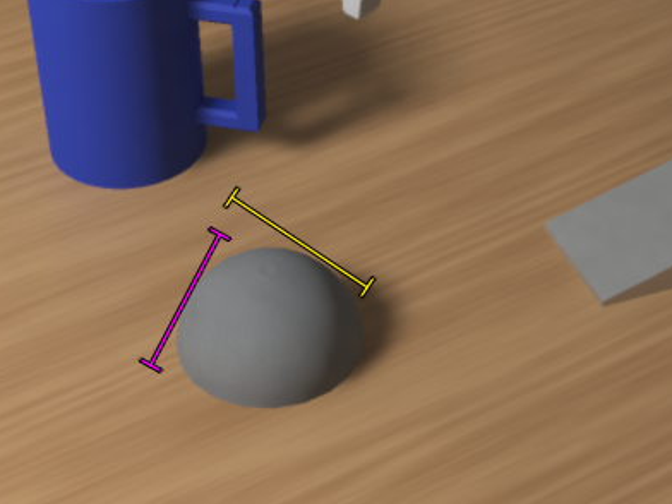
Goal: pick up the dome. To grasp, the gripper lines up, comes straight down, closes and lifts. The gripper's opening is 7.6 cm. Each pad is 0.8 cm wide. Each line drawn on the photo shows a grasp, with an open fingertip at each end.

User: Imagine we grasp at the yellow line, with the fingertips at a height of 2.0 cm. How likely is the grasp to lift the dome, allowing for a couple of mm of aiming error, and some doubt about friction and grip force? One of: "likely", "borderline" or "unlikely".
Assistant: unlikely
